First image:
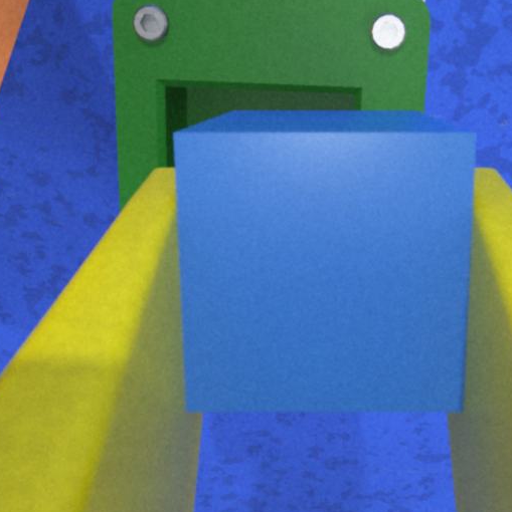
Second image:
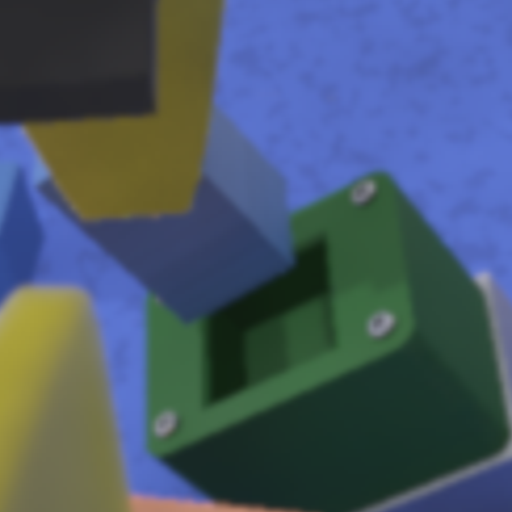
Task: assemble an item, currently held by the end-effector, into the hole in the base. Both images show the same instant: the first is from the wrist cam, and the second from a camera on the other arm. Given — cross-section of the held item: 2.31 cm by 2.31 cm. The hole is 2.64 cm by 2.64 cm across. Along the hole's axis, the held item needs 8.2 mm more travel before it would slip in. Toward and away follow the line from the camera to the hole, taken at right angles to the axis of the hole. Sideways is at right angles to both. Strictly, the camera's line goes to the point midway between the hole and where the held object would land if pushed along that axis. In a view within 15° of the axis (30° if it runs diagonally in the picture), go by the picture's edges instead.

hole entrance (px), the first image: (256, 185)
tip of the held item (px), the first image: (324, 200)
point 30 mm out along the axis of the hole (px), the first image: (212, 238)
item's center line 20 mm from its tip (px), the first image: (324, 231)
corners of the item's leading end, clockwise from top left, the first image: (233, 110), (416, 110), (411, 285), (238, 285)
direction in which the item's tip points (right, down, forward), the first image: [0.00, -0.23, 0.97]
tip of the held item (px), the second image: (237, 251)
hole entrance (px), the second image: (265, 318)
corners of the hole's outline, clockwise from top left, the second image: (203, 294), (322, 235), (333, 345), (206, 404)
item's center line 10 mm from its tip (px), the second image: (202, 216)
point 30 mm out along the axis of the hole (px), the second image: (162, 218)
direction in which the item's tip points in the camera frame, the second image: [0.55, 0.51, 0.66]
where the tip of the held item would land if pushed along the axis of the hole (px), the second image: (262, 277)
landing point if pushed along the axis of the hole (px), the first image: (328, 188)
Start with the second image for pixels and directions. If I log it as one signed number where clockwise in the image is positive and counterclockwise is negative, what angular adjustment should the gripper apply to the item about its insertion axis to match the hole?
2°
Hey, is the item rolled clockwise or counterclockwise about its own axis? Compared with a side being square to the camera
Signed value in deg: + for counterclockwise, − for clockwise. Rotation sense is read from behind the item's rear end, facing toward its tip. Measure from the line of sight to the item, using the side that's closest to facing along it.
-27
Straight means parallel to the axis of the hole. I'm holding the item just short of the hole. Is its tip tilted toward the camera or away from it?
Toward the camera.
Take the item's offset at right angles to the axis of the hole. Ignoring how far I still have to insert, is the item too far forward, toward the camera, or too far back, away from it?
It's too far back.
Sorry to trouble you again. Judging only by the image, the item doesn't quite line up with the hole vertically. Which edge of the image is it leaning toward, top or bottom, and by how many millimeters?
Top, 5 mm
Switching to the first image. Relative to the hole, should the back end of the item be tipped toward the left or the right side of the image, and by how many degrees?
Toward the left side, 4 degrees
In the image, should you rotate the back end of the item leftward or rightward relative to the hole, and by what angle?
Leftward, 4°
